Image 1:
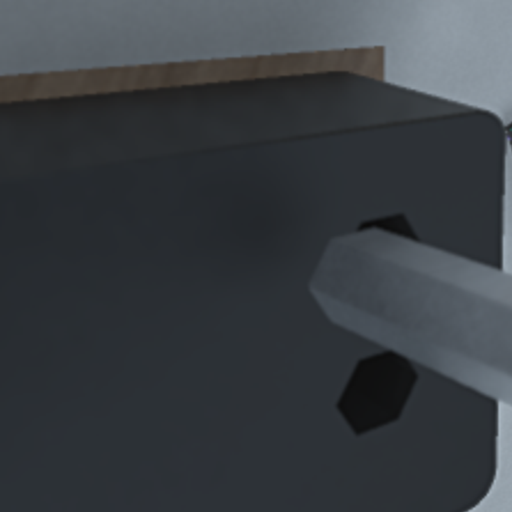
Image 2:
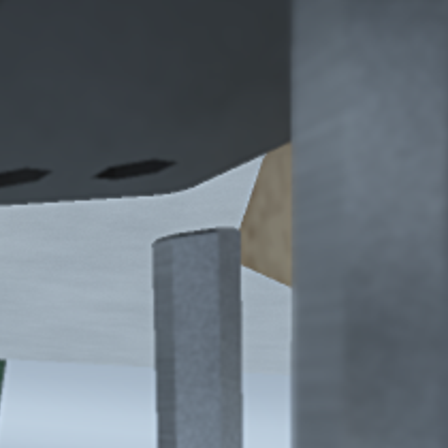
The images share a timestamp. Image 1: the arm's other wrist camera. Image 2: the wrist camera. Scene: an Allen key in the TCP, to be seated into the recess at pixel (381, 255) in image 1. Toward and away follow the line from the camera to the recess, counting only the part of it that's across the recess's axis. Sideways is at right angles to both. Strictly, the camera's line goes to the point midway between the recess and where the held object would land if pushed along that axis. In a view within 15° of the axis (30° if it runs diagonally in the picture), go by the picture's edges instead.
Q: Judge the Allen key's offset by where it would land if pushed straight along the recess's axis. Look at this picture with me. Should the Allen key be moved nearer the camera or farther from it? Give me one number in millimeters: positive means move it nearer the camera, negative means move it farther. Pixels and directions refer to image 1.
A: -8.3 mm

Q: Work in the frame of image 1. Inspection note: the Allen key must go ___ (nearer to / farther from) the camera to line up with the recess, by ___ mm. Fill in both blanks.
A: Farther from, 8.3 mm

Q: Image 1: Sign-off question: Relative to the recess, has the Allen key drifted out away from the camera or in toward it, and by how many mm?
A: In toward the camera, 8.3 mm

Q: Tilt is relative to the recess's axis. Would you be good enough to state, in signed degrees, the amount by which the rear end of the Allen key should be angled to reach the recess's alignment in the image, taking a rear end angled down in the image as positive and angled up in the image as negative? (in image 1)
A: +4°

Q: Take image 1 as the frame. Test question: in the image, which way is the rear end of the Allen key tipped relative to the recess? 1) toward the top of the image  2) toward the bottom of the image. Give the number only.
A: 1

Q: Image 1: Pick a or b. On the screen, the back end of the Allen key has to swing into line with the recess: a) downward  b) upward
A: a
